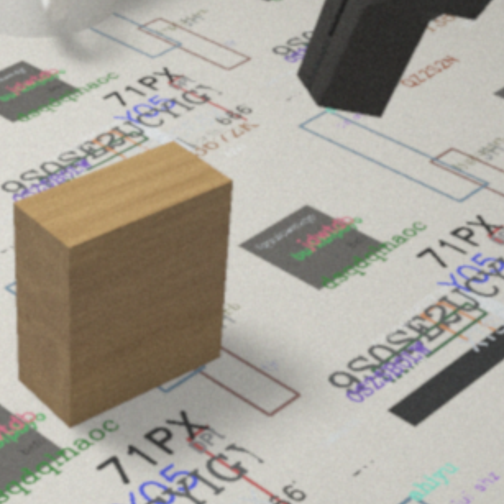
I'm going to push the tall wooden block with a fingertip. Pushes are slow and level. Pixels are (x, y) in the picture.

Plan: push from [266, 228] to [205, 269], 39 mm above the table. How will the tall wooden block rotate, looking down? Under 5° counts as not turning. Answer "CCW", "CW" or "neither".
CW
